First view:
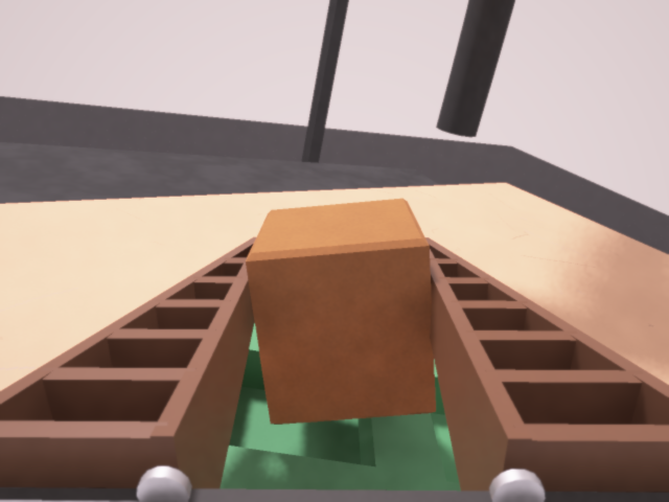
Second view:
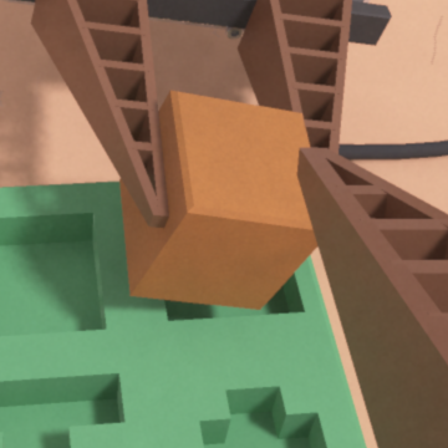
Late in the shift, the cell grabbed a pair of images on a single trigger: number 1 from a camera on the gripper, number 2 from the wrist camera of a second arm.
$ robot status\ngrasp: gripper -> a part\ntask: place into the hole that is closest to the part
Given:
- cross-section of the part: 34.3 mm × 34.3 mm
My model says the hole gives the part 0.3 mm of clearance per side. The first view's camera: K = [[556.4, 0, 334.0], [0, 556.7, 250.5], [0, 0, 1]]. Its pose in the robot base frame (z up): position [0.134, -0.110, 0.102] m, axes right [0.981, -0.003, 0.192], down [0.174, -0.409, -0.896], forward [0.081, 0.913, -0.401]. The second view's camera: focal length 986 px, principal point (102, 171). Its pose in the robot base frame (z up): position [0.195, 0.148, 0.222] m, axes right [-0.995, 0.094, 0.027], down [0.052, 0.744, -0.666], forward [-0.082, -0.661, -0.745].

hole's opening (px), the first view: (299, 400)
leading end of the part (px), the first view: (351, 377)
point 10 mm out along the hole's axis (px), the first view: (306, 366)
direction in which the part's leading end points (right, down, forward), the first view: [0.09, 0.94, 0.32]
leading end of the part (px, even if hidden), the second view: (186, 245)
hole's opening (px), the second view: (224, 260)
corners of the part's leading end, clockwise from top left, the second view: (122, 186), (234, 202), (252, 307), (132, 294)
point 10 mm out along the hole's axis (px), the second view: (229, 237)
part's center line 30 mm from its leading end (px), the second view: (235, 177)
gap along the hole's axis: 8.3 mm
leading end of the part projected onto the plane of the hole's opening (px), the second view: (183, 265)
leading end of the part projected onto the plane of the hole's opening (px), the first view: (344, 405)
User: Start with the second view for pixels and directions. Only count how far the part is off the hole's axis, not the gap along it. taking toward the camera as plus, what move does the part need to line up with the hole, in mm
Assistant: -4.0 mm
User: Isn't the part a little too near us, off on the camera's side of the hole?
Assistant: Yes
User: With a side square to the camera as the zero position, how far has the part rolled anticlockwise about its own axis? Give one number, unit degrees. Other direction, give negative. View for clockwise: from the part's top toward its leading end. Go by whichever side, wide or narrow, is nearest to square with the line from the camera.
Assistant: 35.7
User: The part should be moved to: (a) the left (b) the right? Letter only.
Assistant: b
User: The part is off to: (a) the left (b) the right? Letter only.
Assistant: a
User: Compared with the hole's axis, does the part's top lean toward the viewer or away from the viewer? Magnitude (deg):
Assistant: toward, 0.3°
